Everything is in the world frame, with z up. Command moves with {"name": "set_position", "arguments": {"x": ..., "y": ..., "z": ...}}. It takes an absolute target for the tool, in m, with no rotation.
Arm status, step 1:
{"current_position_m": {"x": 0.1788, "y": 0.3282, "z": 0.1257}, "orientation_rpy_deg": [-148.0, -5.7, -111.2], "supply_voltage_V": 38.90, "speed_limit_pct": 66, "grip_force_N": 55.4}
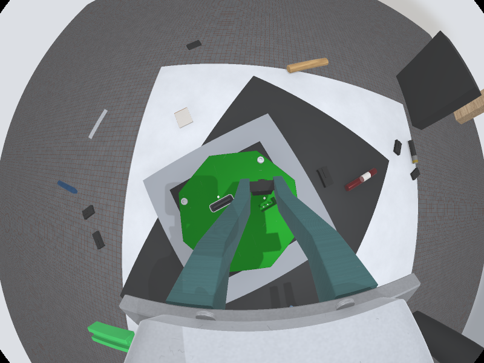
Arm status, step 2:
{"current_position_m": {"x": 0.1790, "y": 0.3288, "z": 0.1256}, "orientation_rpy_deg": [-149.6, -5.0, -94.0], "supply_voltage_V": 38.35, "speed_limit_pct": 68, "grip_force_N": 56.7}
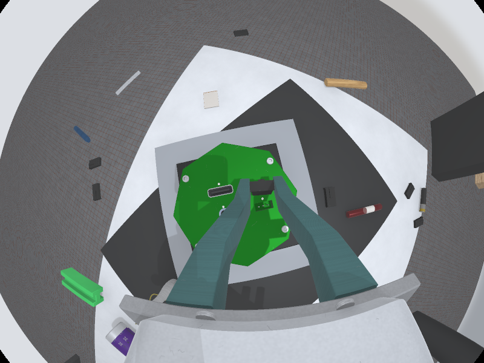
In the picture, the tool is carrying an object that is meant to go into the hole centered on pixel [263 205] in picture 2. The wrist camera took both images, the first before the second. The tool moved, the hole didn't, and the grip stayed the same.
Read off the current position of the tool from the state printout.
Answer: {"x": 0.1790, "y": 0.3288, "z": 0.1256}
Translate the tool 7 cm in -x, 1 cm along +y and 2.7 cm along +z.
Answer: {"name": "set_position", "arguments": {"x": 0.1090, "y": 0.3388, "z": 0.1526}}
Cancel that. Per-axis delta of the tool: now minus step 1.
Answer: {"x": 0.0002, "y": 0.0006, "z": -0.0001}
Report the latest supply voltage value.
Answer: 38.35 V
